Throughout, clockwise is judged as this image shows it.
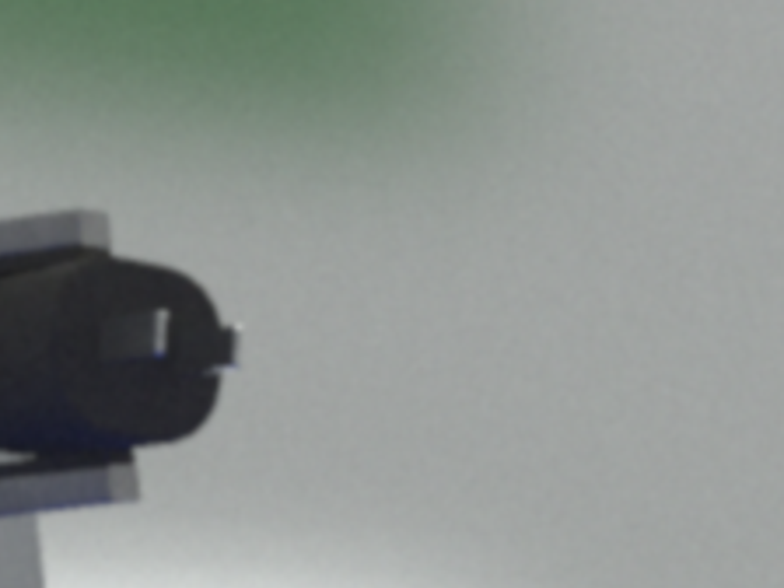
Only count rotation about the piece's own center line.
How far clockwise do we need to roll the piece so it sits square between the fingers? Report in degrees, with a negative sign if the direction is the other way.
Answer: -11.3
